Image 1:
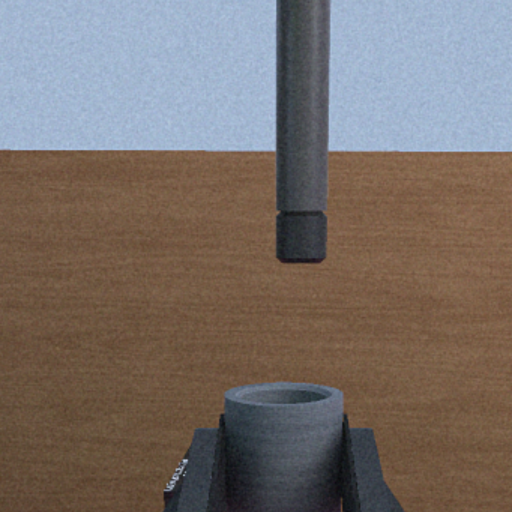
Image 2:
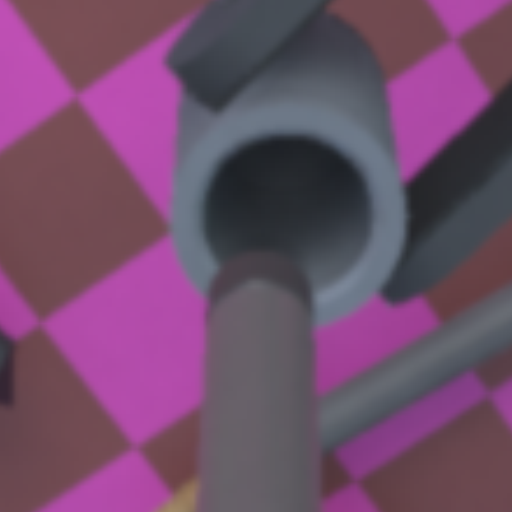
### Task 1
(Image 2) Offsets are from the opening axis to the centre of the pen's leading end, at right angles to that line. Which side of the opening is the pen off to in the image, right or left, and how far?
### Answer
Left, 2.8 mm
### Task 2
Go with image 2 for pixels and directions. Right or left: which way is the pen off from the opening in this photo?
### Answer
It's off to the left.
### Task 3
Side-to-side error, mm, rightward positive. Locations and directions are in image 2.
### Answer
-2.8 mm
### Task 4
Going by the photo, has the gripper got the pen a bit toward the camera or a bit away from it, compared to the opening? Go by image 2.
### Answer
A bit toward the camera, 1.9 mm.
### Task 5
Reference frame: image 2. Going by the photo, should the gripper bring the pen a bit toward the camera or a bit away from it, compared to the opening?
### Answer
A bit away from the camera, 1.9 mm.
